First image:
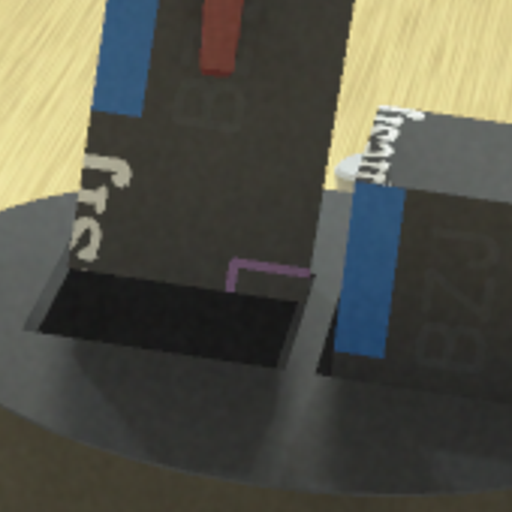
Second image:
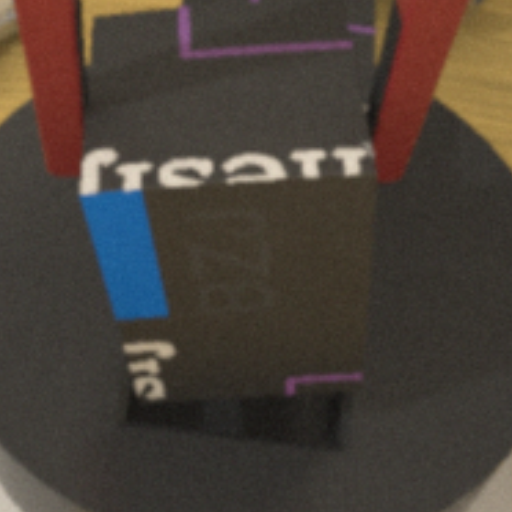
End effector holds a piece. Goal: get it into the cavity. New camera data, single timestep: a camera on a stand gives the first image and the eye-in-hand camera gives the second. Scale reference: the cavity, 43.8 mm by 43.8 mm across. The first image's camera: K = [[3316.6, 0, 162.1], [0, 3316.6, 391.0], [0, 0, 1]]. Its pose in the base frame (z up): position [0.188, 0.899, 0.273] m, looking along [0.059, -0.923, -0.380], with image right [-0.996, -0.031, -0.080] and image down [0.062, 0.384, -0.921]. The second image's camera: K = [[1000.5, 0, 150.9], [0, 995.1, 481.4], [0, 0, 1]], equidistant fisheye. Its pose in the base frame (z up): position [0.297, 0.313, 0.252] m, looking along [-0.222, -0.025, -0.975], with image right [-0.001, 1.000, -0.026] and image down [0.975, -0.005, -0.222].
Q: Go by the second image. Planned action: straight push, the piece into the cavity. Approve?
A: No. Tilt the piece's tail end 8° right, pivoting on its leading end. Twist it 7° clockwise, as seen from its tail end. Shift the piece 1.6 mm closer to the camera. Then guide it straight in.

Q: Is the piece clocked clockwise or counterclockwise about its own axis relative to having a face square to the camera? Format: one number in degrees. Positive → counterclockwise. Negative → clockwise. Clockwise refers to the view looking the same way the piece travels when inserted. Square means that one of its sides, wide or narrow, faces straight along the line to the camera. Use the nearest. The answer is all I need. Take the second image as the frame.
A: -2
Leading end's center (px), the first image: [187, 257]
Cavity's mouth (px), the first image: [173, 301]
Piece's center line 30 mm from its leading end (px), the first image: [211, 98]
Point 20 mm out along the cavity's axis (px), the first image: [183, 200]
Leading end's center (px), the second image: [246, 308]
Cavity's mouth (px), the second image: [243, 337]
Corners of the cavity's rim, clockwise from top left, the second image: [153, 243], [349, 267], [340, 443], [124, 416]
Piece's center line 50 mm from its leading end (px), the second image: [227, 133]
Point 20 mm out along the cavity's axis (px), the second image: [251, 284]
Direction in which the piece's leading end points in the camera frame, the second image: [0.14, 0.43, 0.89]
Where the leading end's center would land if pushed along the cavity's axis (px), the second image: [242, 330]
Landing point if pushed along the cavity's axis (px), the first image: [182, 302]

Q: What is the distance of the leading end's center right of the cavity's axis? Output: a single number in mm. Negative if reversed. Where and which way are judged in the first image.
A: 1.7

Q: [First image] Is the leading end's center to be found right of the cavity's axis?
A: Yes
